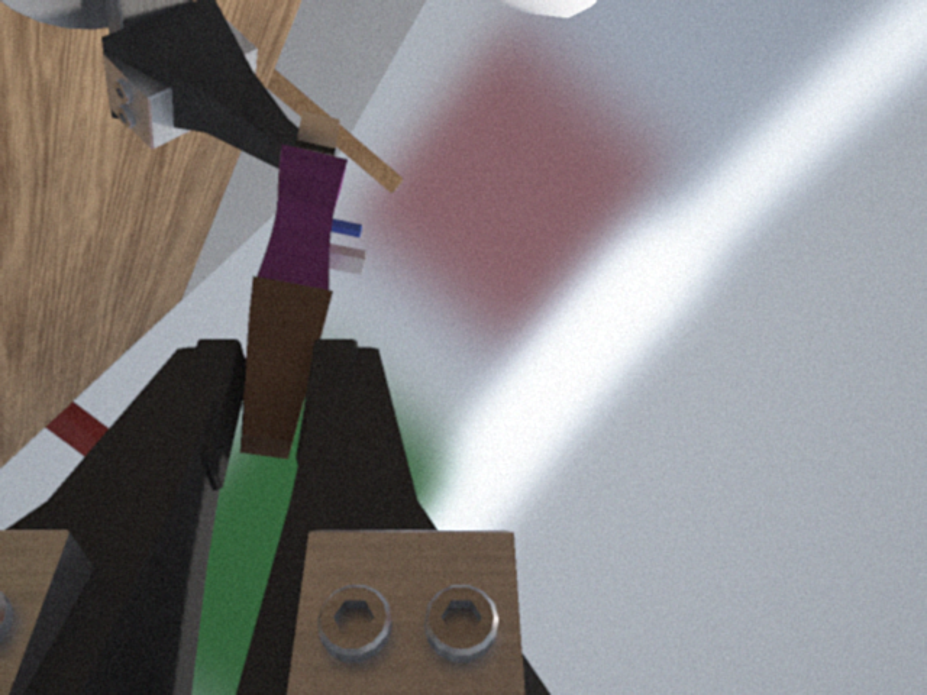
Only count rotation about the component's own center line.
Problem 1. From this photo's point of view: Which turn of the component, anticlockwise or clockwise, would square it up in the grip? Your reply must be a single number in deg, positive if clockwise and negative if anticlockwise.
-16
